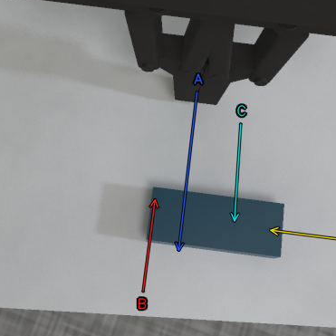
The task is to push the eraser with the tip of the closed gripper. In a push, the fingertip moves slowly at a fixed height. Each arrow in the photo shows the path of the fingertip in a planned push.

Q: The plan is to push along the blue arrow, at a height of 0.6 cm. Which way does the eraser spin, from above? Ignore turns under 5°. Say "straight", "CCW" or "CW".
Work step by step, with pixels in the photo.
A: The push goes from (197, 91) to (178, 250).
In the photo, it goes mostly down.
The center of mass is at (214, 223).
The push's line passes left of the center of mass.
Pushing down, left of the center of mass, turns it counterclockwise.
Answer: CCW
